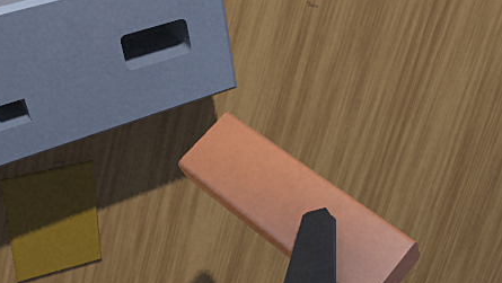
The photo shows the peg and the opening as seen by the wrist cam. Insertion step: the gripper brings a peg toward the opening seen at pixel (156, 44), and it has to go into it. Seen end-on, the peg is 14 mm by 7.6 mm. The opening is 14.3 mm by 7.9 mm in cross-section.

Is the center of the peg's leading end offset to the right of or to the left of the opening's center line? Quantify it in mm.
0.3 mm right

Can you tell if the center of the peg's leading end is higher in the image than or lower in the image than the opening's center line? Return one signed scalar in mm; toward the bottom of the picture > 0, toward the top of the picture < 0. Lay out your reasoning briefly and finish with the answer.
Tip at [209, 146], opening at [156, 44]
Gap along the axis ≈ 23.5 mm
Pushed straight in, it lands at [164, 99]
Its miss has a component of 55.2 px toward the bottom of the picture
Scale that way ≈ 4.35 px/mm
Offset = 55.2 / 4.35 = 12.7 mm
=> 12.7

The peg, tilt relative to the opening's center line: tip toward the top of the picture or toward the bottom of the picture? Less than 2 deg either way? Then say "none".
up

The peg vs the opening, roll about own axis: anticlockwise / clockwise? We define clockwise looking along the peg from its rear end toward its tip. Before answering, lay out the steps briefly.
Across its tip, its midline runs from [183, 173] to [234, 120]
Matched to the opening, that would run from [180, 164] to [236, 129]
So it's rolled about 23° anticlockwise
=> anticlockwise

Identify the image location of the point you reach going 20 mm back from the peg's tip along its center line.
[284, 201]

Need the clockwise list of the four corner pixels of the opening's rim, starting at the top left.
[119, 36], [185, 17], [192, 51], [127, 71]

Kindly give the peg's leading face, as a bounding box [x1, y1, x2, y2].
[176, 109, 239, 181]

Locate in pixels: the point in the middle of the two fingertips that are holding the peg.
[337, 239]

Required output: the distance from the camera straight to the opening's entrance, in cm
15.6 cm

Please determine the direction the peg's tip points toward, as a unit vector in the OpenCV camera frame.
[-0.75, -0.48, 0.46]

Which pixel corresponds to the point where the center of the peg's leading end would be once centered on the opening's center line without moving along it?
[202, 86]

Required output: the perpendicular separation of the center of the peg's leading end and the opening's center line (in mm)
12.7
